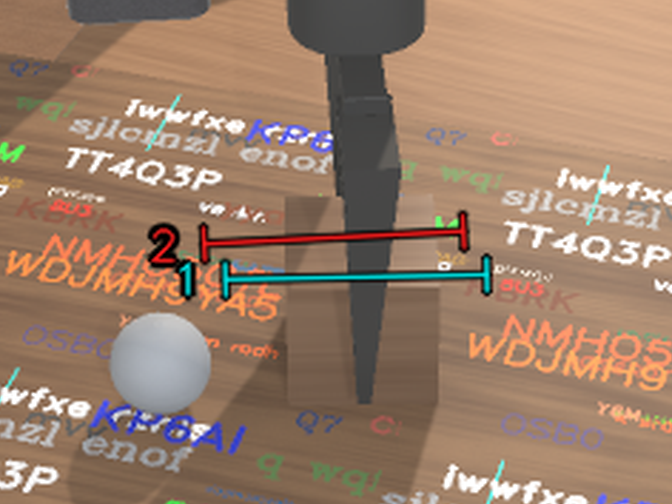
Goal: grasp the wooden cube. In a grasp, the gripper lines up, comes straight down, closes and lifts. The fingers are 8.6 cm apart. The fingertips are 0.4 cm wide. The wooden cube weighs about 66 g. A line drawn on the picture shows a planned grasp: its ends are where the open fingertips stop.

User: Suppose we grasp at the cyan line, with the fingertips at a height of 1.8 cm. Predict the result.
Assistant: It's held firmly, and lifts cleanly.
